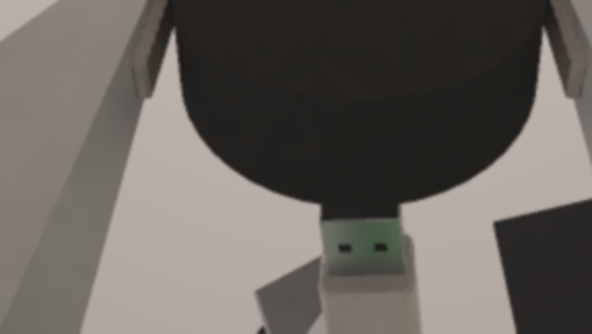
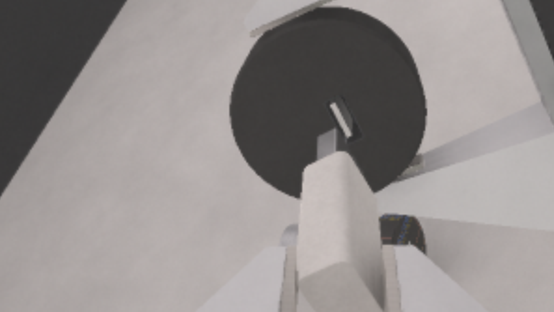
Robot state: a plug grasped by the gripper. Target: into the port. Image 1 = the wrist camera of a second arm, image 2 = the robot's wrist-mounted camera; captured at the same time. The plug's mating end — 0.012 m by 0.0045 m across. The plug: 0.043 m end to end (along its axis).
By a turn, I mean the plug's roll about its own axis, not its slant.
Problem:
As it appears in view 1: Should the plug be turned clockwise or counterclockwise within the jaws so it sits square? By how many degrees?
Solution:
Counterclockwise, 28 deg
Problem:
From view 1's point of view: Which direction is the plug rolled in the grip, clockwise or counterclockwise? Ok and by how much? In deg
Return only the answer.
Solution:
Clockwise, 28 deg
